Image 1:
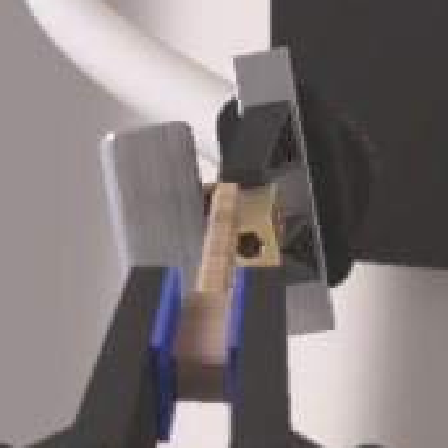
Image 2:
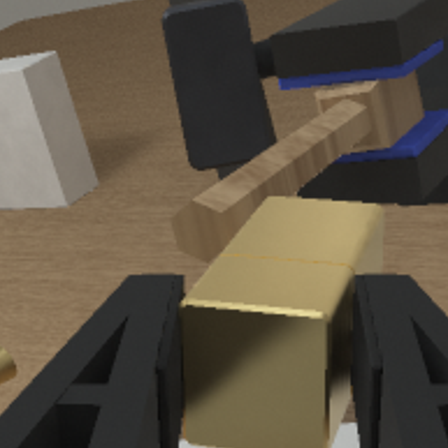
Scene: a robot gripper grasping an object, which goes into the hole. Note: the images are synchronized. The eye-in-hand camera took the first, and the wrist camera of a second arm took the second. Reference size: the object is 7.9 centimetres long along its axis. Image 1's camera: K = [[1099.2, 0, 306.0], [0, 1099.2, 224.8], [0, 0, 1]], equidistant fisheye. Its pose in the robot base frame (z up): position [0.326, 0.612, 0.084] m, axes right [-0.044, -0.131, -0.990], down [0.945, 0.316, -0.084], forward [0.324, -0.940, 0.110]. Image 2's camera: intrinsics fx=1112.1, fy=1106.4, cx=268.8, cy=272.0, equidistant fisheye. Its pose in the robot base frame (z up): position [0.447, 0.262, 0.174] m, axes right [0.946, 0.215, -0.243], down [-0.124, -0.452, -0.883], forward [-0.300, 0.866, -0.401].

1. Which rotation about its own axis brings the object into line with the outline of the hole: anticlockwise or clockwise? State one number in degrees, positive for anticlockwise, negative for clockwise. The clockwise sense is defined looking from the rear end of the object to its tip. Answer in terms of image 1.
14
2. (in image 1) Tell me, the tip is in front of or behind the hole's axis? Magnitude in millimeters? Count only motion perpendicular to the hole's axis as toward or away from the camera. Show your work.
Tip at (228, 195), hole at (247, 246)
Gap along the axis ≈ 0.6 mm
Pushed straight in, it lands at (228, 194)
Its miss has a component of 45.4 px toward the viewer
Scale that way ≈ 3.92 px/mm
Offset = 45.4 / 3.92 = 11.6 mm
=> in front, 11.6 mm
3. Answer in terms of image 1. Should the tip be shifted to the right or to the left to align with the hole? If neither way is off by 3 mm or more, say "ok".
right
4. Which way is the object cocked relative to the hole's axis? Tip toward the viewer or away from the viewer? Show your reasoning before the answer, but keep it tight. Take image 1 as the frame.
If it were straight, the object would be seen about 18° from end-on
It's seen about 25° from end-on
Its rear end leans 25 - 18 = 7° away from the viewer, so its tip points toward the viewer
=> toward
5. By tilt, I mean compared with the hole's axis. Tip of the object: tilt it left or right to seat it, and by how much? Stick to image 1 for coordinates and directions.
Right by 3°
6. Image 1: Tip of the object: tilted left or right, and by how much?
Left by 3°
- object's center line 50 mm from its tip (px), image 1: (212, 299)
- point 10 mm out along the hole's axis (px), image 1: (244, 261)
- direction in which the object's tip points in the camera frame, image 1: [0.00, -0.44, 0.90]
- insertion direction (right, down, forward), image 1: [0.02, -0.32, 0.95]
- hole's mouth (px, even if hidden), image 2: (323, 260)
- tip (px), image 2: (199, 231)
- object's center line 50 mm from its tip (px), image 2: (340, 128)
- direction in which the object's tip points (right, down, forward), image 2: [-0.36, 0.34, -0.87]
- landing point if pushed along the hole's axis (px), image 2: (198, 233)
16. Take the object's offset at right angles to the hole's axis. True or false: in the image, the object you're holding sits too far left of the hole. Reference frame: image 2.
True
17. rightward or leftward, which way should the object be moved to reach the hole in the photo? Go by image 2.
rightward
